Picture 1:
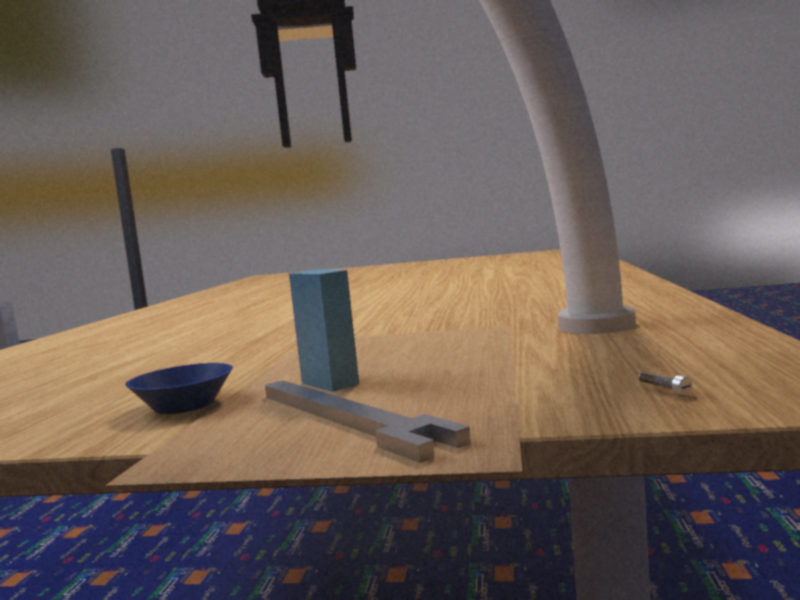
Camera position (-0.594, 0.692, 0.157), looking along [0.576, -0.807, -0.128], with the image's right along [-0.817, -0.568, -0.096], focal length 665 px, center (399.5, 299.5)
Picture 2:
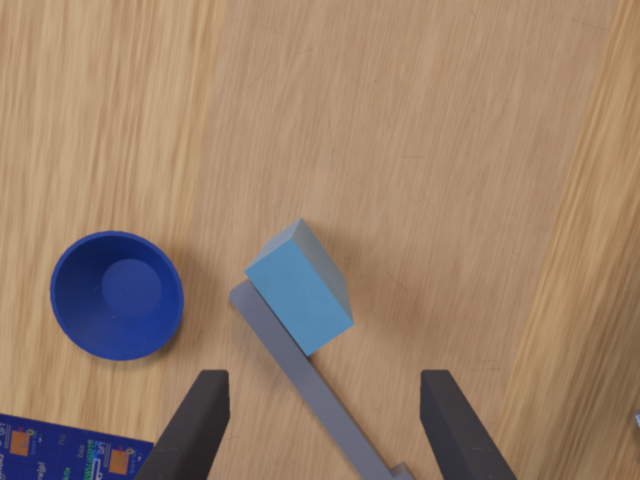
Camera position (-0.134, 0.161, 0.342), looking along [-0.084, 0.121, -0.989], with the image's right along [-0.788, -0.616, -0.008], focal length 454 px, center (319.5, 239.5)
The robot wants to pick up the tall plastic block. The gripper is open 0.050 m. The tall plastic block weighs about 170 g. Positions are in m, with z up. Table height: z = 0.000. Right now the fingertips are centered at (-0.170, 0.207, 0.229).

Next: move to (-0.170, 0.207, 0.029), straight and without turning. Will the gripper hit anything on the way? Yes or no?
Yes

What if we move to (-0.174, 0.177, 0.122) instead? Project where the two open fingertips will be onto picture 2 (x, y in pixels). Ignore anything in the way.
(317, 248) and (419, 248)

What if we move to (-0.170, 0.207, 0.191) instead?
(252, 341) and (396, 340)

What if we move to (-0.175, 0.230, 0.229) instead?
(195, 467) and (379, 467)

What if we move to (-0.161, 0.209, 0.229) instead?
(199, 378) and (388, 378)
